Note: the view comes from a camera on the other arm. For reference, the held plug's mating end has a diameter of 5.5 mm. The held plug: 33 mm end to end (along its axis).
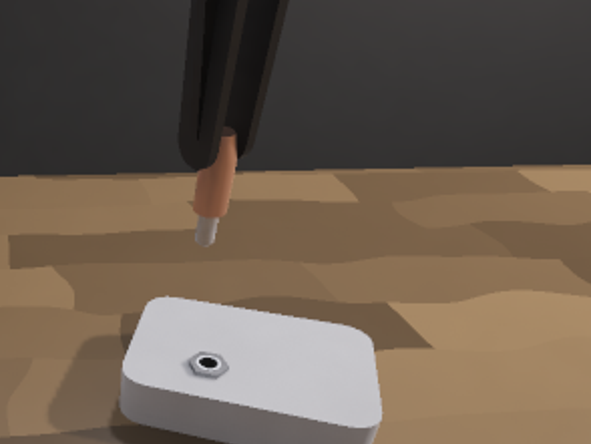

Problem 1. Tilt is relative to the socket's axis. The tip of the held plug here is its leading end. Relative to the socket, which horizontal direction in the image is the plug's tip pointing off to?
Left
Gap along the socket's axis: 43.4 mm
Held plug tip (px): (203, 242)
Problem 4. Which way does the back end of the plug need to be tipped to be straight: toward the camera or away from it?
The back end needs to be tipped away from the camera.
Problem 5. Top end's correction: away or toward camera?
away
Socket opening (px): (208, 362)
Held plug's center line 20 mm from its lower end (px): (214, 179)
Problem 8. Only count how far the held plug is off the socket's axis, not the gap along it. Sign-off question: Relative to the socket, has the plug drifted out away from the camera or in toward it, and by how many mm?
In toward the camera, 1.9 mm
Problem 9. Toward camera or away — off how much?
1.9 mm toward the camera.
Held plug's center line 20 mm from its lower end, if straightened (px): (213, 174)
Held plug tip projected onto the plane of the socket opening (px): (186, 362)
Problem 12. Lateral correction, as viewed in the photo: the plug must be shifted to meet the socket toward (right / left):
Right
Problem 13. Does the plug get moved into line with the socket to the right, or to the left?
right
